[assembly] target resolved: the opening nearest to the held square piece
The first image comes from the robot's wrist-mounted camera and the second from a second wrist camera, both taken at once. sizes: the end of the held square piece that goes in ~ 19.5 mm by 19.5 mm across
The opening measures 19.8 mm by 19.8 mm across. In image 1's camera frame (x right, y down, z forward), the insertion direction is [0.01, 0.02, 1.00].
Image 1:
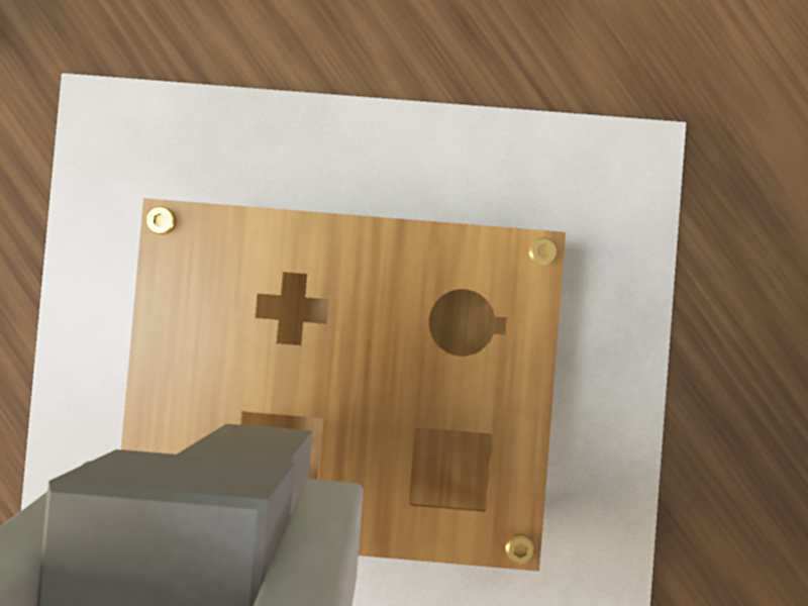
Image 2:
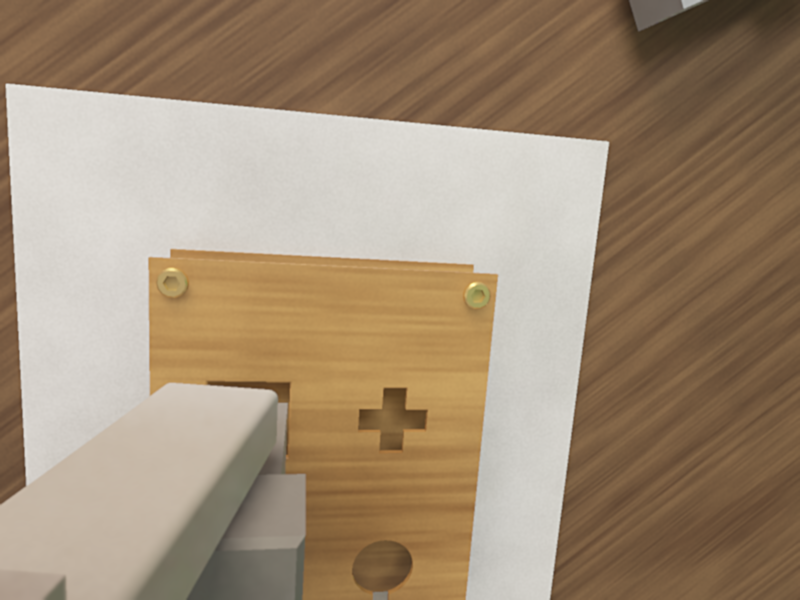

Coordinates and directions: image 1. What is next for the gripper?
It's lined up and straight, so guide it straight in.
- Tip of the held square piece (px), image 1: (265,470)
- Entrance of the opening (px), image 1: (279,455)
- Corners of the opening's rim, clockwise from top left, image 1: (243,411), (322,418), (315,498), (236,491)
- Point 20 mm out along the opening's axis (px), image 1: (257,479)
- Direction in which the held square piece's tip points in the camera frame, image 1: [0.01, 0.02, 1.00]
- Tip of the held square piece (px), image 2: (242,444)
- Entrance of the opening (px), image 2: (248,420)
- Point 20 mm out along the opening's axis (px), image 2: (238,457)
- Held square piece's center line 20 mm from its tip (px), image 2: (230,489)
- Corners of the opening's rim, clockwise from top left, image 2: (207,382), (290,383), (287,457), (206,458)
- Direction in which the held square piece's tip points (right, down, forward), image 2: [-0.16, -0.18, 0.97]
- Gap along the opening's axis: 13 mm
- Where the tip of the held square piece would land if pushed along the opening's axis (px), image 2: (248,420)
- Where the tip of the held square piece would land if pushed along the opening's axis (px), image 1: (279,455)
